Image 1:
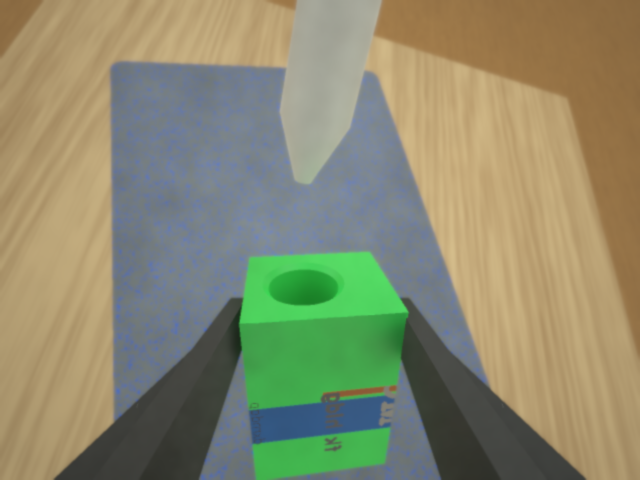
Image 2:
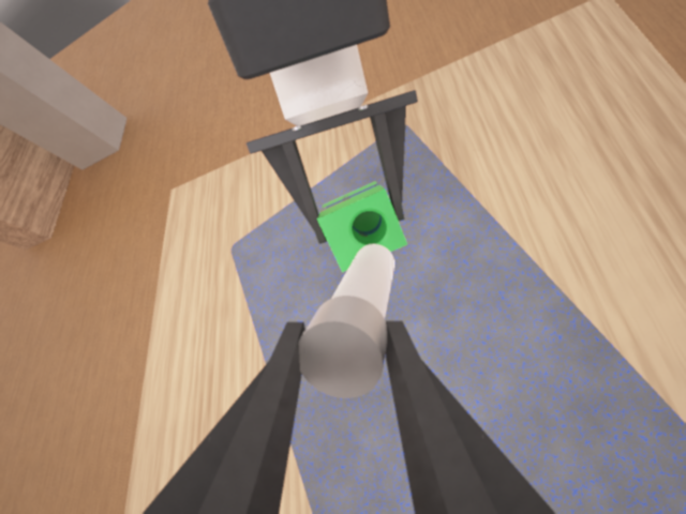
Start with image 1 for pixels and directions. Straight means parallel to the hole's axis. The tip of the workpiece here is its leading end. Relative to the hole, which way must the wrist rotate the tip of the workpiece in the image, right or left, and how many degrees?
Right, 12 degrees
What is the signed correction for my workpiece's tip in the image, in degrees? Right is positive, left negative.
12°
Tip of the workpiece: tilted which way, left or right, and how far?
12° to the left
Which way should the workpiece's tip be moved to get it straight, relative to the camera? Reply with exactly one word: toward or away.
toward
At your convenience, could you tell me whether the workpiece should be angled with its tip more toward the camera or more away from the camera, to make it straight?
Toward
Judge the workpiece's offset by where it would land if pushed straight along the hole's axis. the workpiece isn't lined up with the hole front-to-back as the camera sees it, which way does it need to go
forward, toward the camera
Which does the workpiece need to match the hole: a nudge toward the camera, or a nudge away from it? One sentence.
It needs a nudge toward the camera.
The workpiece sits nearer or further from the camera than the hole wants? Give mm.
Further, 6.9 mm.
